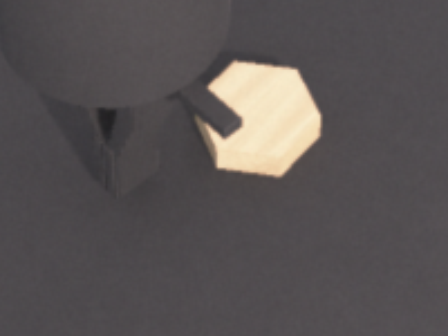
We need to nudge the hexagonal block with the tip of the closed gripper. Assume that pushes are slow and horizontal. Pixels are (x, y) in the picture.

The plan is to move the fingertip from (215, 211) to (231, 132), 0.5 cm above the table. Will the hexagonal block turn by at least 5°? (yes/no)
yes
